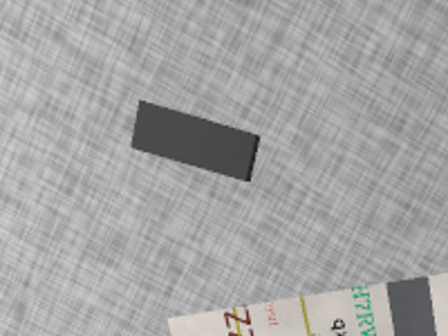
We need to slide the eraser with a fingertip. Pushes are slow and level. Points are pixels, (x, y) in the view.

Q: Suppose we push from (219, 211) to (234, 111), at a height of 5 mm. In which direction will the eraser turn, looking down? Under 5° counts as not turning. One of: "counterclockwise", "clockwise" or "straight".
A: counterclockwise
